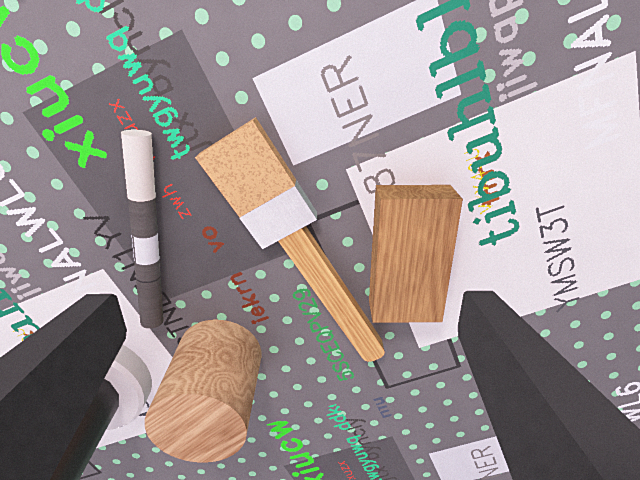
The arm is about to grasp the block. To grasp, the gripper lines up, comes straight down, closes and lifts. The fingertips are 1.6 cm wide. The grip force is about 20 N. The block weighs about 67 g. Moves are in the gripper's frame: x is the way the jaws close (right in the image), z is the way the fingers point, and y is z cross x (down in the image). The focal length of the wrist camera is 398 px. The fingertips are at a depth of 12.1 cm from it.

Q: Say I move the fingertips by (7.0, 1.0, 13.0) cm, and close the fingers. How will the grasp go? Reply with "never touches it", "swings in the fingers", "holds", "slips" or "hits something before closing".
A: holds

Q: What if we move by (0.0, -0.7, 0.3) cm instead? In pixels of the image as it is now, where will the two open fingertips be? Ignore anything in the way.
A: (121, 287) and (460, 284)

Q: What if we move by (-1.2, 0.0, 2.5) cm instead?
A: (120, 270) and (405, 268)

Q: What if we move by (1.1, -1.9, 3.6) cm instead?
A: (183, 209) and (466, 206)

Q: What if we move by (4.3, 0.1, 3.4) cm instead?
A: (273, 260) and (545, 257)
